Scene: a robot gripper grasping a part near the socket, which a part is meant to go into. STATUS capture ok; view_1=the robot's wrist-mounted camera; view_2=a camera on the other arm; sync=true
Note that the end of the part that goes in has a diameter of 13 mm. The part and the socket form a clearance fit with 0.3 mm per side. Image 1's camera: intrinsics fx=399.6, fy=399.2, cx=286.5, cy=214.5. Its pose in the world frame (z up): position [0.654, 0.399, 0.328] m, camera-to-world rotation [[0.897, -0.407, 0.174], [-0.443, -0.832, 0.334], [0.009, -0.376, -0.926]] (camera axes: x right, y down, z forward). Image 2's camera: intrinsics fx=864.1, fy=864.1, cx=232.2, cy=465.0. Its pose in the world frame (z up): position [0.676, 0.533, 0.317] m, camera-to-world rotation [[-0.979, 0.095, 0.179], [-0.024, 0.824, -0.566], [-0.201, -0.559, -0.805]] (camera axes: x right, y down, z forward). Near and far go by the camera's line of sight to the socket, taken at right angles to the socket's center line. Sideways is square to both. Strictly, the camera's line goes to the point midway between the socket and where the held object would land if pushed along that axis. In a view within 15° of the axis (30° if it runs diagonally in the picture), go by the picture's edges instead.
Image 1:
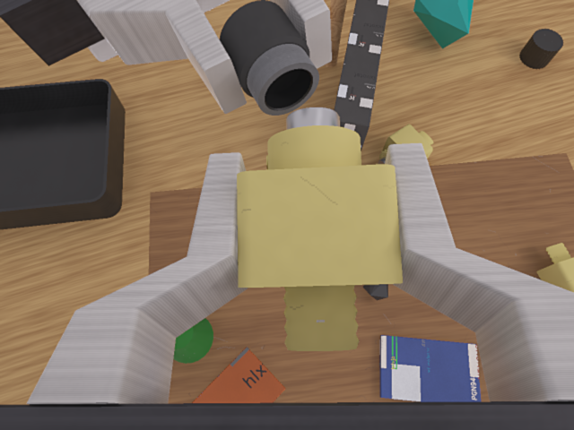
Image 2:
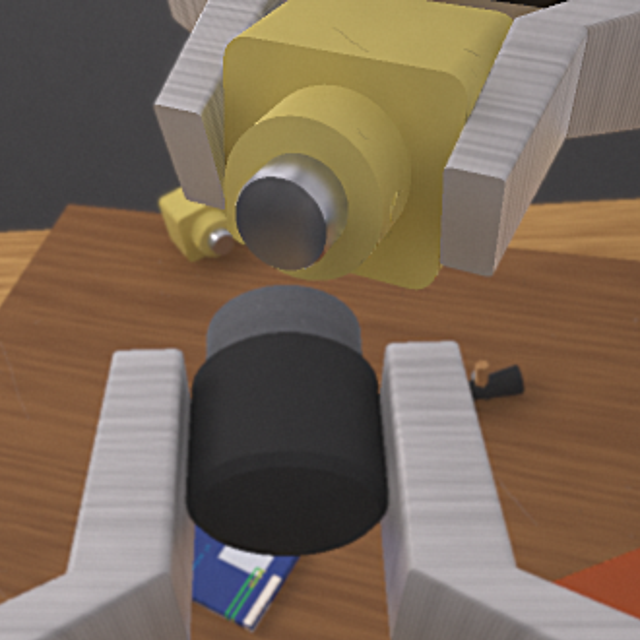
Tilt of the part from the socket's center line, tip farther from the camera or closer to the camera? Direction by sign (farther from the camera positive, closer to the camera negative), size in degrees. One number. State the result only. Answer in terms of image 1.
-7
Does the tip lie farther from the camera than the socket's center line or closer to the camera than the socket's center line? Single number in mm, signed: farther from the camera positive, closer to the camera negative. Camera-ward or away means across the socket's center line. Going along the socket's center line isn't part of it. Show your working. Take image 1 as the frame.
Image 1: tip at (312, 117), socket at (289, 90)
Image 2: tip at (280, 225), socket at (283, 339)
Let g be the gap along the axis, d the offset away from image 1's camera, and s the offset to the right in image 1
s ≈ 1.3 mm
In image 1 it looks 8.4 mm out along the axis: 0.81 g + 0.59 d = 8.4
In image 2 it looks 13.9 mm out along the axis: 0.76 g - 0.63 d + 0.15 s = 13.9
Solving: g = 14.0 mm, d = -4.9 mm
Answer: -4.9
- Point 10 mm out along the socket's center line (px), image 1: (306, 118)
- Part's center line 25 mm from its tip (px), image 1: (316, 219)
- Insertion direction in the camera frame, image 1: [-0.44, -0.82, 0.37]
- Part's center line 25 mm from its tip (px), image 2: (356, 144)
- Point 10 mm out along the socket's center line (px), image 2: (282, 278)
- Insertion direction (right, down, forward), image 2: [-0.02, 0.84, -0.54]
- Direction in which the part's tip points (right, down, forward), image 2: [-0.46, 0.63, -0.62]
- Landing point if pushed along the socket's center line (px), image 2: (281, 310)
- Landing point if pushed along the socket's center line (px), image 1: (287, 78)
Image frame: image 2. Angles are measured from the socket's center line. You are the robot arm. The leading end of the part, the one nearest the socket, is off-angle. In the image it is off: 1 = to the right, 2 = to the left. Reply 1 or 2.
2
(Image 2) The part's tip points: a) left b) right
a
